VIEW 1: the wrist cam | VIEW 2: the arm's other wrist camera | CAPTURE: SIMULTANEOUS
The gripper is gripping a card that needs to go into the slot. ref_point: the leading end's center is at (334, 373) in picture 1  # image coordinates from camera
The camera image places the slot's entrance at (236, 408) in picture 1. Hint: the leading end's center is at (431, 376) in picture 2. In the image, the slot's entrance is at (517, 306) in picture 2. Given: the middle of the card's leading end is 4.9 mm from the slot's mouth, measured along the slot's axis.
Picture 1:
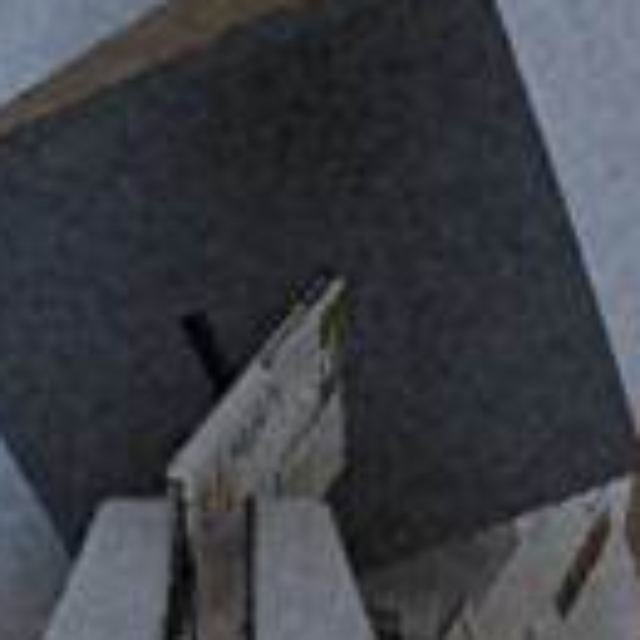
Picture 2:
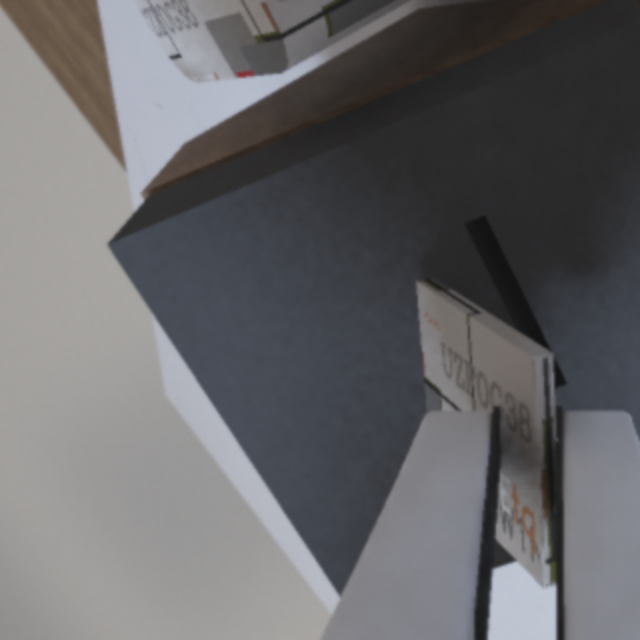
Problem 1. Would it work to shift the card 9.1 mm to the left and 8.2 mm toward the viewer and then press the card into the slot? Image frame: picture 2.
Not yet. That move goes the wrong way. Swing the card's rear end 24.2° to the left and 15.3° away from the viewer, pivoting on its leading end. Turn it 23.0° anticlockwise, as seen from its rear end. Shift the card 9.1 mm to the right and 8.2 mm toward the viewer. Then guide it straight in.
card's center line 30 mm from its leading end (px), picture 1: (199, 563)
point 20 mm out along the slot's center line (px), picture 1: (235, 507)
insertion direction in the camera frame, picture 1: [0.00, -0.46, 0.89]
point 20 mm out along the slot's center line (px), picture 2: (511, 393)
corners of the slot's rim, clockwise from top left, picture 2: (463, 223), (485, 215), (567, 384), (547, 391)
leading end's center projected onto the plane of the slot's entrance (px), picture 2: (435, 355)
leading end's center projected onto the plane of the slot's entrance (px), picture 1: (331, 352)

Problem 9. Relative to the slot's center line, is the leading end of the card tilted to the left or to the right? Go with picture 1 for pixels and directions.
right

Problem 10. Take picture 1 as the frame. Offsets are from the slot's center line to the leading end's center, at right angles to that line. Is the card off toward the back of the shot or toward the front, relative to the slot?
Toward the front

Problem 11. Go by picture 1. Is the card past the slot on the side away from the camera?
No
